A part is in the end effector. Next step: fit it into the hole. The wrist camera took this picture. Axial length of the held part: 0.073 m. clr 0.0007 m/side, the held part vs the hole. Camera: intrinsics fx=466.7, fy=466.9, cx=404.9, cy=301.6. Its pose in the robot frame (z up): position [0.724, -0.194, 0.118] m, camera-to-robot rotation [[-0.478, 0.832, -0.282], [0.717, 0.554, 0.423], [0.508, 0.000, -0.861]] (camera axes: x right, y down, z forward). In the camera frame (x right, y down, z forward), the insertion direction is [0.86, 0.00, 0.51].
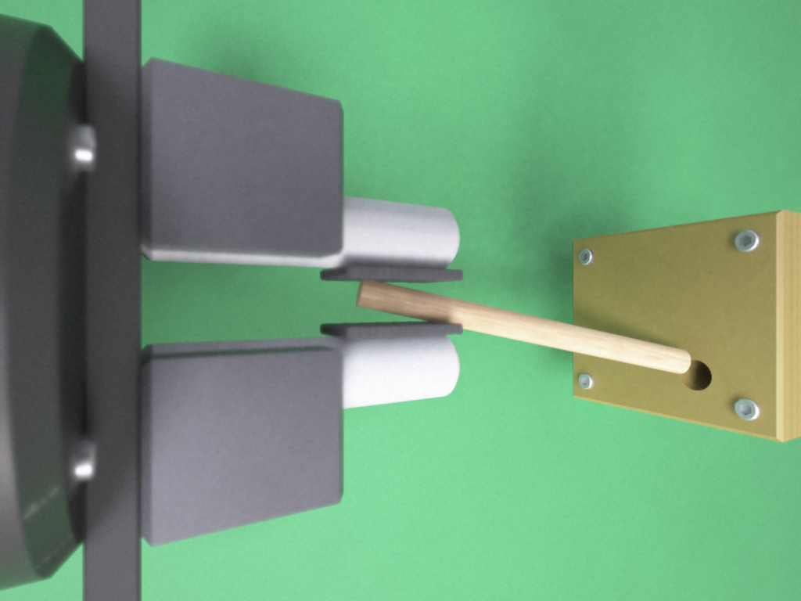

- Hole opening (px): (695, 375)
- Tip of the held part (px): (680, 361)
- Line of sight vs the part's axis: 45.2 deg
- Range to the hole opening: 12.3 cm
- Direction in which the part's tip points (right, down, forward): [0.95, 0.21, 0.24]
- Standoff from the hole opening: 3 mm
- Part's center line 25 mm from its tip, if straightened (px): (608, 369)
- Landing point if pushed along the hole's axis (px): (686, 360)
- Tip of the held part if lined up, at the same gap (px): (689, 376)

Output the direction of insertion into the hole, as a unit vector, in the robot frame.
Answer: [-0.55, 0.83, 0.00]

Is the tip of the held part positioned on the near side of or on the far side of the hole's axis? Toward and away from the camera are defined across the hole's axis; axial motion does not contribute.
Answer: Far side

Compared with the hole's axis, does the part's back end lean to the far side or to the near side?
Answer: Far side

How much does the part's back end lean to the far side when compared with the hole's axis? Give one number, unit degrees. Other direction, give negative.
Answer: 13.1

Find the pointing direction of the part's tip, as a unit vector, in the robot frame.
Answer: [-0.35, 0.89, 0.28]

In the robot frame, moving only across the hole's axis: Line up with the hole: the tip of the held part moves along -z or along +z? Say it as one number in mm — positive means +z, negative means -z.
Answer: 2

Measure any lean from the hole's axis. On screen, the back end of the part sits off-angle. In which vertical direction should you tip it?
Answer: Down

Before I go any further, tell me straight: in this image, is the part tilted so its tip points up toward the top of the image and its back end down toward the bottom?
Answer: No

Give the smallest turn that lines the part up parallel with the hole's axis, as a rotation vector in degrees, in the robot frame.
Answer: [-14, -9, 12]
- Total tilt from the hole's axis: 20.3 deg
